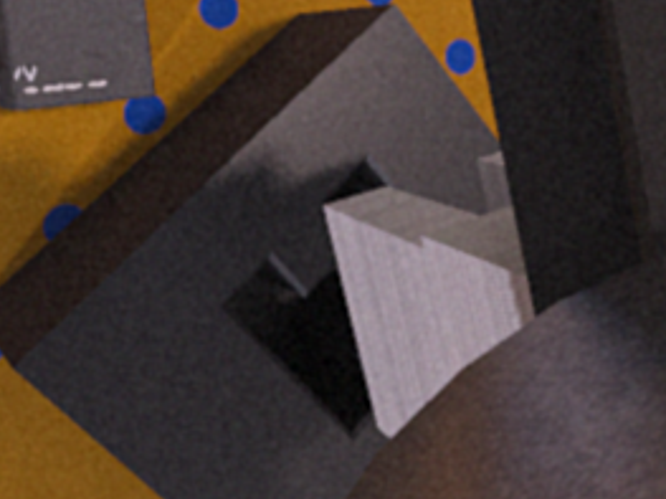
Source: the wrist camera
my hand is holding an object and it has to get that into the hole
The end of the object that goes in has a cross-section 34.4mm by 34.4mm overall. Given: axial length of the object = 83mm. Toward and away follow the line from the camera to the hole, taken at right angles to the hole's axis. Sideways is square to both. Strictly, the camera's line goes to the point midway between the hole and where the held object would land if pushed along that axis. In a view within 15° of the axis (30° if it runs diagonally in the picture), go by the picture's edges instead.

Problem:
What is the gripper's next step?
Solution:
Tilt the object's rear end 3.4° up in the image and 6.2° away from the camera, pivoting on its tip. Roll it 27.6° counterclockwise, as seen from its rear end. Shift the object 8.0 mm down in the image and 4.5 mm away from the camera. Then slide it straight in.
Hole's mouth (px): [361, 298]
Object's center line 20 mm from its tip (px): [513, 307]
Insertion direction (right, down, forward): [-0.55, -0.06, 0.83]
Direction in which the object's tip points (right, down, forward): [-0.45, -0.07, 0.89]
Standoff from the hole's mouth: 34.2 mm
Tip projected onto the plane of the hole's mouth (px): [356, 248]
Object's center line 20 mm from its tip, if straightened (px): [529, 304]
